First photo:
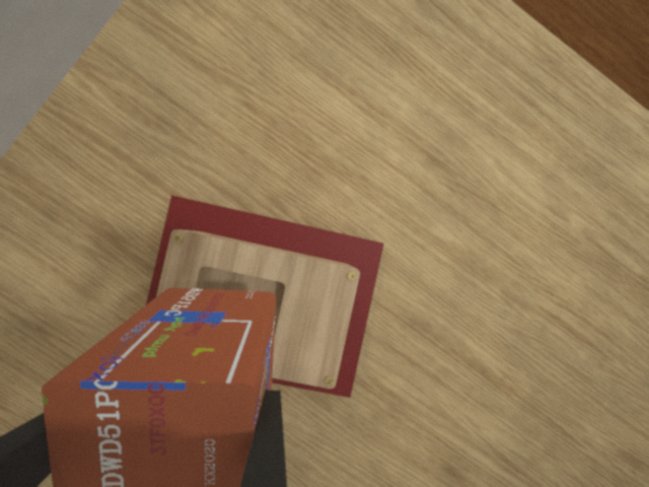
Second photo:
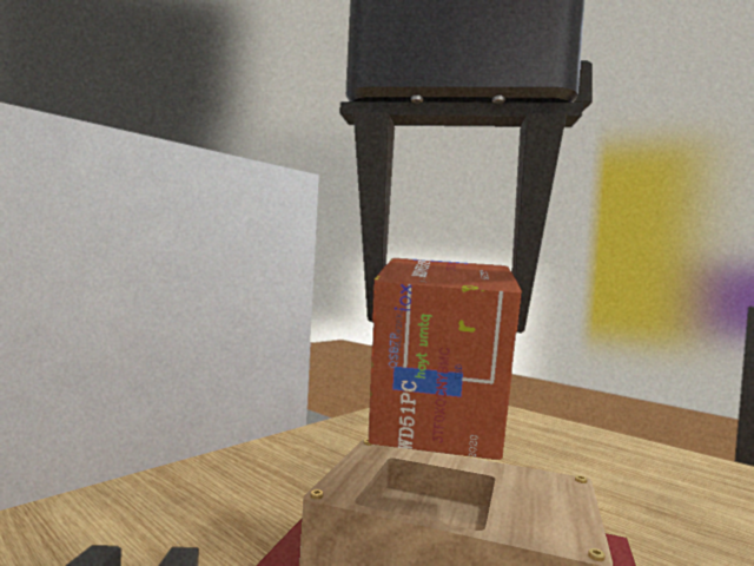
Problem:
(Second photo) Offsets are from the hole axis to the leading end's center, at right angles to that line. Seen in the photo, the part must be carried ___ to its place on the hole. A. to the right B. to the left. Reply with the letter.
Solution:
B

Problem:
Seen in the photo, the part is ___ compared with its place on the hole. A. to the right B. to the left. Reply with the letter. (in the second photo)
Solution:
A

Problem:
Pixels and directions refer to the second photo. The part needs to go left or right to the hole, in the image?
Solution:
Left

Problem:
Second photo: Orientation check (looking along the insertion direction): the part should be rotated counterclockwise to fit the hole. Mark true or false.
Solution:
False

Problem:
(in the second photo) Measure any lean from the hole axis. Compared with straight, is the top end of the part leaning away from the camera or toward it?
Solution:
Toward

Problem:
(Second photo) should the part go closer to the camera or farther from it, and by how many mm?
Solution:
farther from the camera, 2.8 mm

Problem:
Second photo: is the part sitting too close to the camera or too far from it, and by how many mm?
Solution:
too close to the camera, 2.8 mm
